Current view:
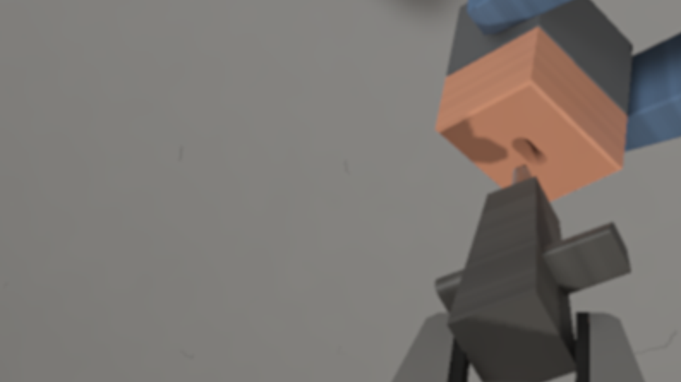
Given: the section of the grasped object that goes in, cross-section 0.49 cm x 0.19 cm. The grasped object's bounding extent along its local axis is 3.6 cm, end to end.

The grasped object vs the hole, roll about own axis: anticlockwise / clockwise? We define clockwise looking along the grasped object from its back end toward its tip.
Clockwise
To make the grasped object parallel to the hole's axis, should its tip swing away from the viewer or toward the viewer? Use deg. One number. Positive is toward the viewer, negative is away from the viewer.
+18
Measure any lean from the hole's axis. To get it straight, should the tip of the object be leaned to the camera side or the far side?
Lean it 18° to the camera side.
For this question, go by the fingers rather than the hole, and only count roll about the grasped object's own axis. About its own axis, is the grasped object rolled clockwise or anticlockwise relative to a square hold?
Anticlockwise
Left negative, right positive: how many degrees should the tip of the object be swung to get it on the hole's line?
2°
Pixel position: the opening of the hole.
[529, 151]
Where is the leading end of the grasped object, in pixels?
[526, 171]
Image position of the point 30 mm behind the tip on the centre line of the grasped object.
[516, 313]
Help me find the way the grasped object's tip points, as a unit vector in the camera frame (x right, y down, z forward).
[0.02, -0.58, 0.81]
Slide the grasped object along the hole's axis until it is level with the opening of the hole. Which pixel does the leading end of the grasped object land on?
[529, 150]
